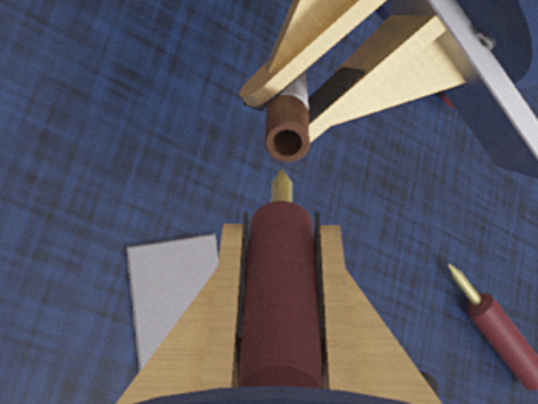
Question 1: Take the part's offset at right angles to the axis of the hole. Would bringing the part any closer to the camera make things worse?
No
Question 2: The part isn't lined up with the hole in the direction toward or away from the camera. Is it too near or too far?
Too far
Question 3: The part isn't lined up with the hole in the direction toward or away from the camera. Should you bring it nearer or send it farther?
Nearer
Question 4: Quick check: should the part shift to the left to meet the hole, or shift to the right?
It should shift to the right.
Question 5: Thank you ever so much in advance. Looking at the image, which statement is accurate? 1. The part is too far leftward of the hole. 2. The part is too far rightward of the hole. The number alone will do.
1
